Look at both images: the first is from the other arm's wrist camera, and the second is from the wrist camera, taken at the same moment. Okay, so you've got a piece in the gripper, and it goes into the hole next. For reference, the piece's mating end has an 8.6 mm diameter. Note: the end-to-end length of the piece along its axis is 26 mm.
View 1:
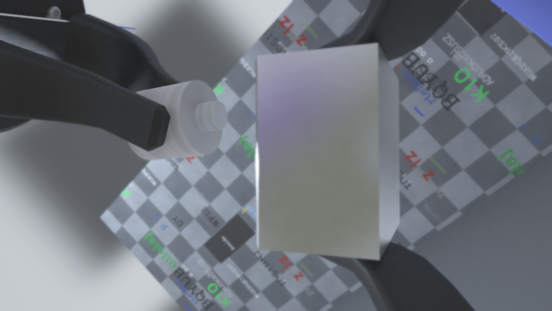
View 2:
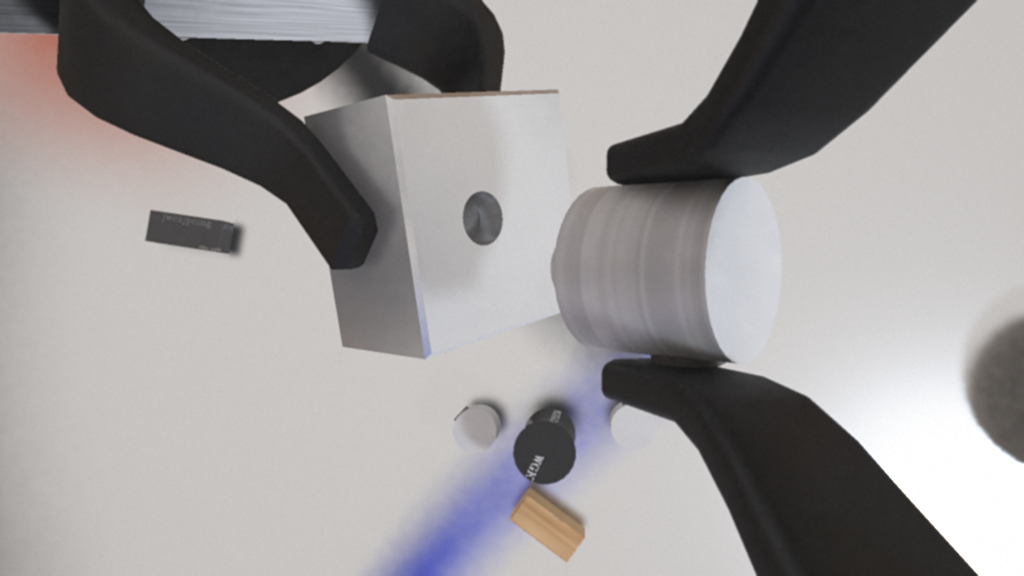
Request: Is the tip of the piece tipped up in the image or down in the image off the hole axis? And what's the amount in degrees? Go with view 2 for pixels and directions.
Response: Up, 1 degree

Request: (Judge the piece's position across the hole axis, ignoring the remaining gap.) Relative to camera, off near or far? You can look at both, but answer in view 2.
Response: Near

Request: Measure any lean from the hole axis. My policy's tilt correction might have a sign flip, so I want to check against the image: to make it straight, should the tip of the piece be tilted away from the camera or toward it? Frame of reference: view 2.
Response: The tip should be tilted away from the camera.

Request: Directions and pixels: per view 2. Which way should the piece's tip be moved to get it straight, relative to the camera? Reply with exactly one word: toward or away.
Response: away
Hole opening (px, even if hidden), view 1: (289, 136)
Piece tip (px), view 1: (220, 114)
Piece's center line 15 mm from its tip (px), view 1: (177, 121)
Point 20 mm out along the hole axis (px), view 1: (219, 138)
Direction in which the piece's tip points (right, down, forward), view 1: [0.92, -0.09, -0.39]
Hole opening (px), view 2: (483, 218)
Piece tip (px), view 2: (567, 267)
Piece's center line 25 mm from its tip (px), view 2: (737, 270)
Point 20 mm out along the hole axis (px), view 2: (573, 213)
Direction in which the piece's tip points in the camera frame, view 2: [-0.77, -0.03, 0.64]
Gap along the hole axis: 23.8 mm
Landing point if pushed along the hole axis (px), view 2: (457, 266)
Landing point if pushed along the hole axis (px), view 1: (297, 111)
